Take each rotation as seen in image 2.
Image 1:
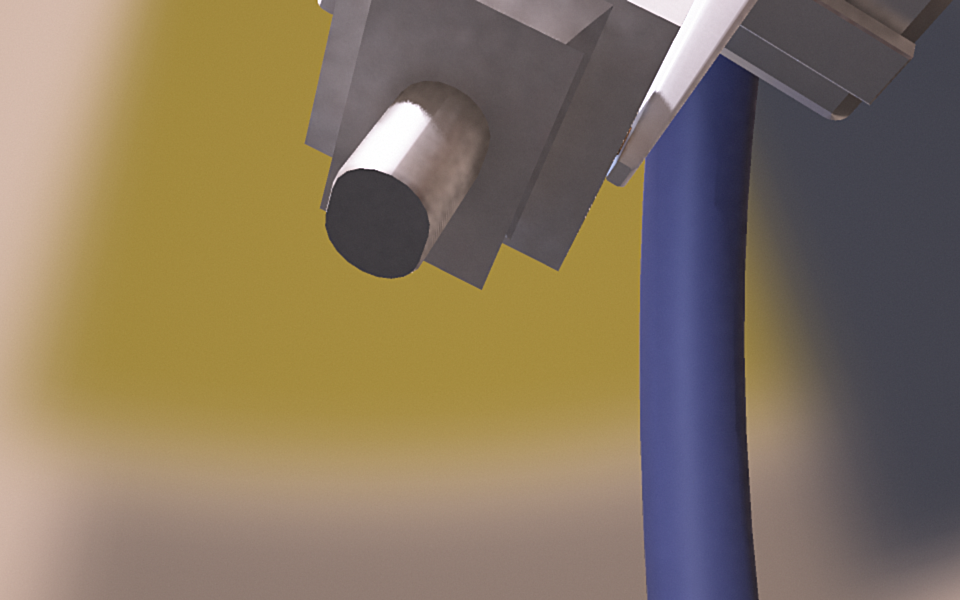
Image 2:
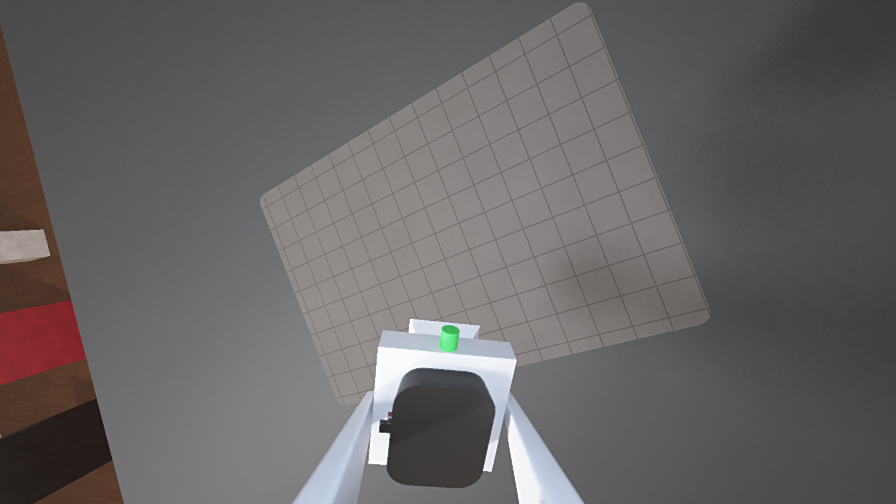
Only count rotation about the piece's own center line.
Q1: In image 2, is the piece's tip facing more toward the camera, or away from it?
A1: away
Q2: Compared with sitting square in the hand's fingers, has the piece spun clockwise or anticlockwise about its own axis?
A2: clockwise
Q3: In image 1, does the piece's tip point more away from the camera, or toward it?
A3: toward
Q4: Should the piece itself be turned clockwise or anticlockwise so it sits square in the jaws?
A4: anticlockwise
